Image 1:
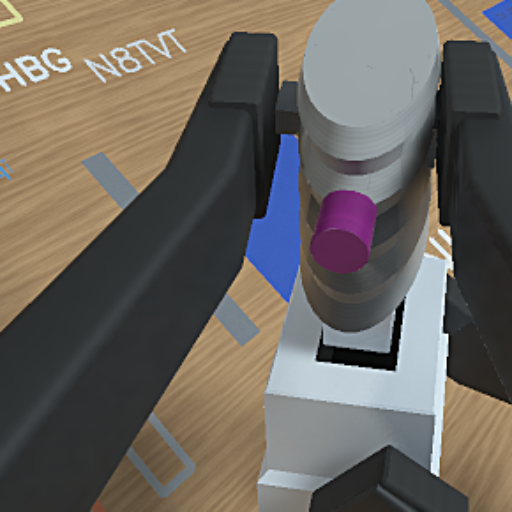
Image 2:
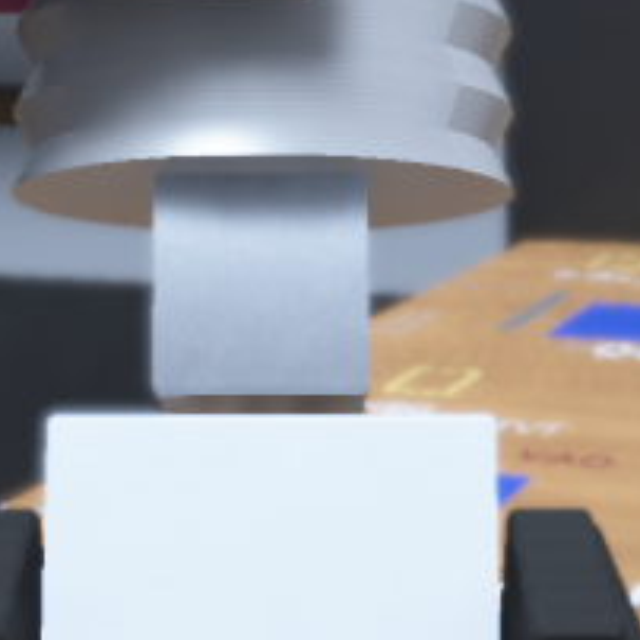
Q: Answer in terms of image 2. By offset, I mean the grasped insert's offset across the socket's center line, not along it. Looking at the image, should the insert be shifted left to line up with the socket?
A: No
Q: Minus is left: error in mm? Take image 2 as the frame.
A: -1 mm
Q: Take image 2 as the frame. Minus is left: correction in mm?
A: 1 mm
